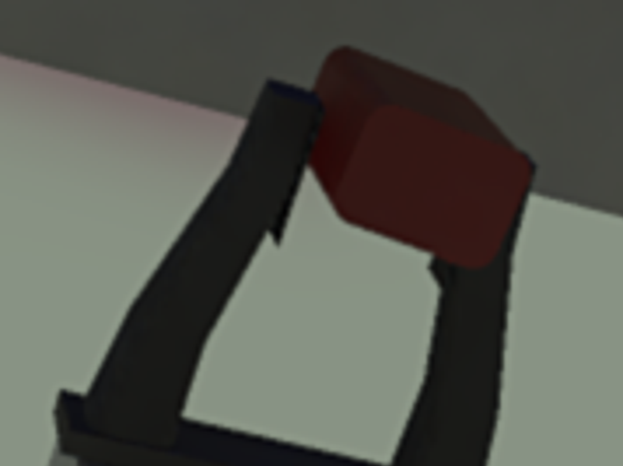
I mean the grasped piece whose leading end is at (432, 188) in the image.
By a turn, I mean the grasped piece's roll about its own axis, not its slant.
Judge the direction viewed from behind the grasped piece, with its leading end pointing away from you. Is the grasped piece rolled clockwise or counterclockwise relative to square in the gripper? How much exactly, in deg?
5 degrees counterclockwise
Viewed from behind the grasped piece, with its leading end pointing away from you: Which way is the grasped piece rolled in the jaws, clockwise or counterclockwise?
Counterclockwise
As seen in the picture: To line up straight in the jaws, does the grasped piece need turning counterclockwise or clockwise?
Counterclockwise
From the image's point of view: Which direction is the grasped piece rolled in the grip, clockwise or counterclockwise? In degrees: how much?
5 degrees clockwise
